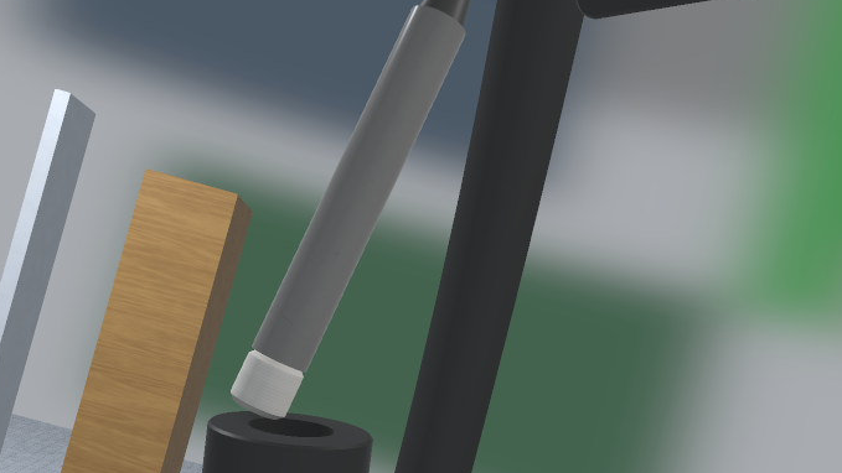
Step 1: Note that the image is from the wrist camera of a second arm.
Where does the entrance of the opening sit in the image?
(291, 427)
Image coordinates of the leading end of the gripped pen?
(255, 409)
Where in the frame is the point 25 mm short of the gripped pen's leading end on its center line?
(319, 272)
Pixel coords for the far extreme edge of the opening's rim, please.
(291, 419)
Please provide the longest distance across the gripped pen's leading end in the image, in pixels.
48 px
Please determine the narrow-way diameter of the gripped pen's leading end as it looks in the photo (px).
8 px
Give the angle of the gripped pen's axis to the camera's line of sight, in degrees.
81 degrees
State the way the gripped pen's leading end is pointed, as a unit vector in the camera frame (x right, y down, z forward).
[-0.43, 0.90, -0.02]
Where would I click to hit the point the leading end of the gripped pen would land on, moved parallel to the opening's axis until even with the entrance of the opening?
(254, 417)
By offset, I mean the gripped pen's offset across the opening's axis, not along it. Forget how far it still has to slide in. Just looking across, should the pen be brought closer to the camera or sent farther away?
closer
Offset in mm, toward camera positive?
-5.0 mm
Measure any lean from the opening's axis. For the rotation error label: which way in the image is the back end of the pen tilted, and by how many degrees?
Right, 19°
